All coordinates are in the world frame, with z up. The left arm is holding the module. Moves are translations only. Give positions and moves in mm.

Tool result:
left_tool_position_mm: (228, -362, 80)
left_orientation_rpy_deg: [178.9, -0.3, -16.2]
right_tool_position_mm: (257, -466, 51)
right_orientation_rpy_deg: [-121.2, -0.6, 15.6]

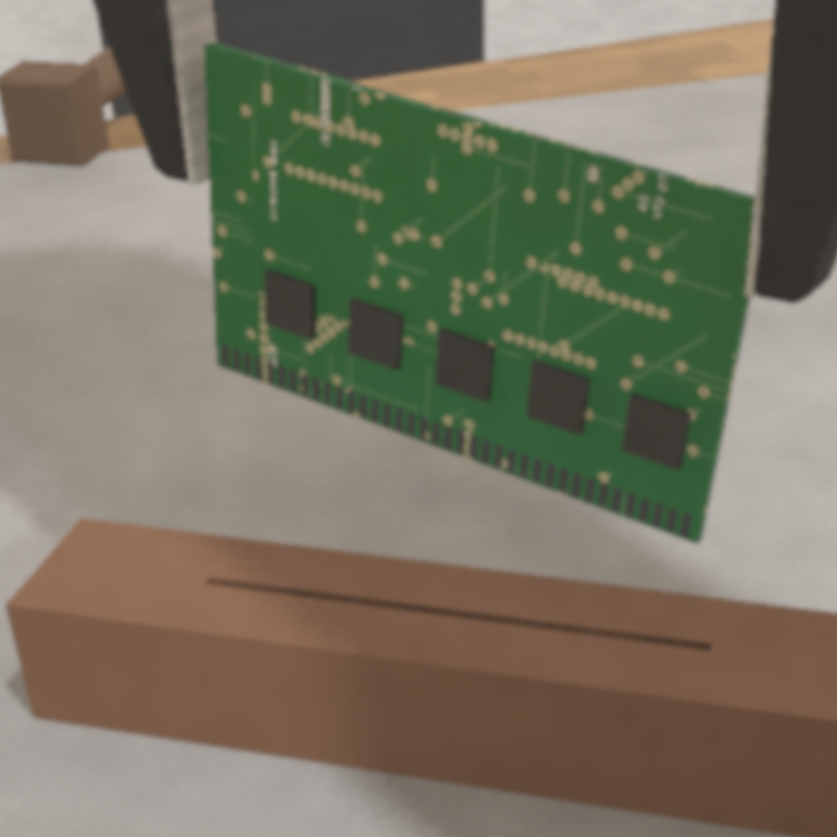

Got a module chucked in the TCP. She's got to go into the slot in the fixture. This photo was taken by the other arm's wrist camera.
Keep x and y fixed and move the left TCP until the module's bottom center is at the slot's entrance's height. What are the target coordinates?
(228, -362, 53)
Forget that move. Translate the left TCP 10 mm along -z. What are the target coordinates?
(228, -362, 70)
